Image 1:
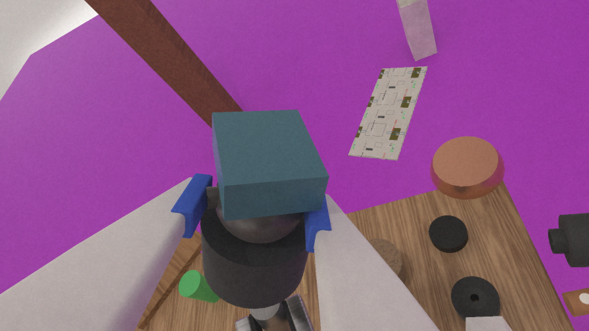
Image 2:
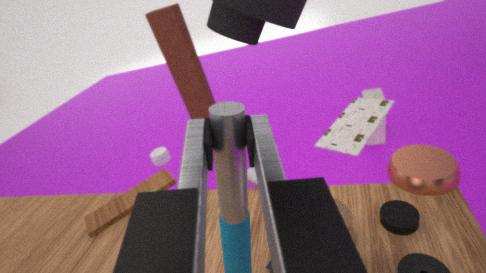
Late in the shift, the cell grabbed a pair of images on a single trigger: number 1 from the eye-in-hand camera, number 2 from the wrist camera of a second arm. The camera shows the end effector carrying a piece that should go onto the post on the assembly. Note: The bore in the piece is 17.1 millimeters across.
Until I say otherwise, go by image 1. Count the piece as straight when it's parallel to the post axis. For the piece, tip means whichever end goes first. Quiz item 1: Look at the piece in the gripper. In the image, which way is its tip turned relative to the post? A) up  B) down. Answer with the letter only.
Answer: B

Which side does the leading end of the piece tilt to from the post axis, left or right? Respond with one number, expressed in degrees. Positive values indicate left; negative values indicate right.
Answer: +21

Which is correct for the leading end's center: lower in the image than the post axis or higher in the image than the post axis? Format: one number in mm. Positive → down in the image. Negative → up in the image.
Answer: -0.4

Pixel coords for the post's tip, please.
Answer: [264, 304]

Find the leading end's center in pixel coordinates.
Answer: [253, 274]

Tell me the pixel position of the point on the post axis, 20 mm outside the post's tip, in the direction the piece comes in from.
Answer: [252, 286]

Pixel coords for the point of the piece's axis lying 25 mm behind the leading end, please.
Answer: [256, 240]

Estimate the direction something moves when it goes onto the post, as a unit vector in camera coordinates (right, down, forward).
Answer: [0.23, 0.68, 0.70]

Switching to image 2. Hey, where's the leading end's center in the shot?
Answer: [232, 34]

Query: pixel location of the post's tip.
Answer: [226, 108]

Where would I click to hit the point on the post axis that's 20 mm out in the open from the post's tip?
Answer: [223, 62]

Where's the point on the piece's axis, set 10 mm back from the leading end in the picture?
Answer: [240, 7]

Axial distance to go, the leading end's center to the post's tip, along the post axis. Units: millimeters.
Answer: 30.9 mm

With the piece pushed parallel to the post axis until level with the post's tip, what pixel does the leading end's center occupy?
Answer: [236, 108]

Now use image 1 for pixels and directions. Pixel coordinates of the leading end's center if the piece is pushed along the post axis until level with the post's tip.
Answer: [272, 302]

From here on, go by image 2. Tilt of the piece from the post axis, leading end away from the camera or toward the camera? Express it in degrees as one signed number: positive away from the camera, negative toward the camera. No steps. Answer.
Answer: +2
